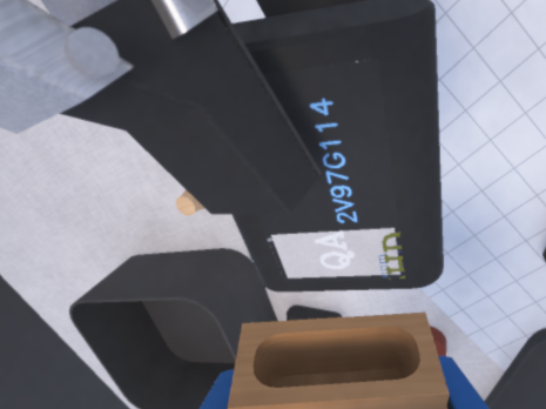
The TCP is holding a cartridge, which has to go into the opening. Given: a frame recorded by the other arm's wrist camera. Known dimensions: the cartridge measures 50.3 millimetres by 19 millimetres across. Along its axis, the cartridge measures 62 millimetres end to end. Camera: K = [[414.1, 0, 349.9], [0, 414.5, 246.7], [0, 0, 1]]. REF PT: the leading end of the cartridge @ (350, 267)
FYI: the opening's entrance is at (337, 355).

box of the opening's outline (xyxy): [253, 326, 419, 387]
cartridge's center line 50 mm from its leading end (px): (307, 89)
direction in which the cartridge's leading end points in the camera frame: [0.17, 0.74, 0.65]
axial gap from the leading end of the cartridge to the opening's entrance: 3.18 cm
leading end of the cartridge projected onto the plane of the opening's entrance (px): (352, 341)
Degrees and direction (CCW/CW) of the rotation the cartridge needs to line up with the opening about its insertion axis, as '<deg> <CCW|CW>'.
11 CCW
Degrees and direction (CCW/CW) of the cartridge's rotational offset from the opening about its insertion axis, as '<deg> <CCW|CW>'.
11 CW
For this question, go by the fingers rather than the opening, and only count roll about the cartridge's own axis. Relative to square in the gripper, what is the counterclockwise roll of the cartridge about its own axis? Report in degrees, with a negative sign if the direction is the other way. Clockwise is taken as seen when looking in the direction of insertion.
23
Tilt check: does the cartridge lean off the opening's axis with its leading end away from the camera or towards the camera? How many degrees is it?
away, 3°
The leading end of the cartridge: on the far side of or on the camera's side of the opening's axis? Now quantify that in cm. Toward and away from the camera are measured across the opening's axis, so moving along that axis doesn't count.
far side, 0.50 cm
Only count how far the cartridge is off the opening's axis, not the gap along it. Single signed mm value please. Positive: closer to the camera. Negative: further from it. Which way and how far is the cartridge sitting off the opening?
-5.0
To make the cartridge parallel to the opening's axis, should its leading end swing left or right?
left
